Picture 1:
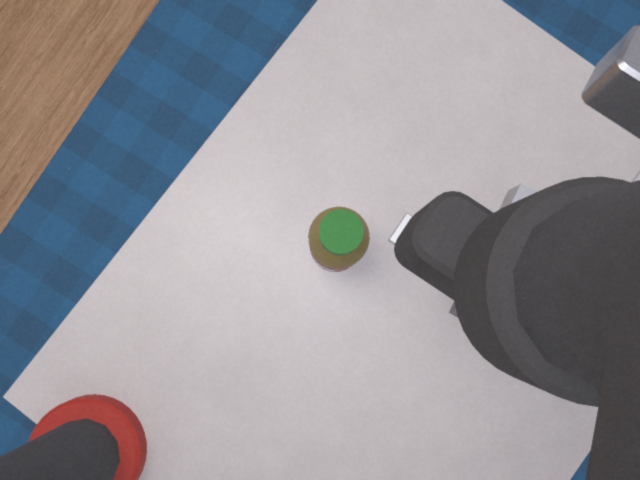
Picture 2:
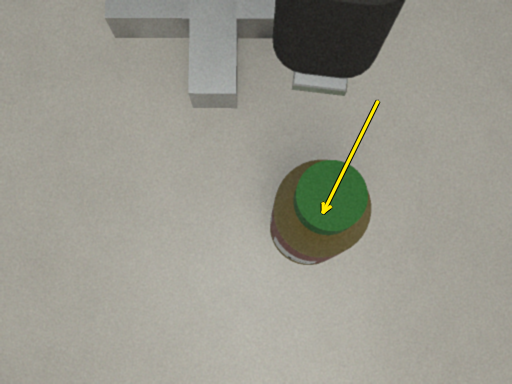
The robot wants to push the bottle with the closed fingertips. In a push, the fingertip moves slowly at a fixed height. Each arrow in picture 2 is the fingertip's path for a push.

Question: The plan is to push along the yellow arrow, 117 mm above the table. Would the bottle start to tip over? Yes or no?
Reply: Yes
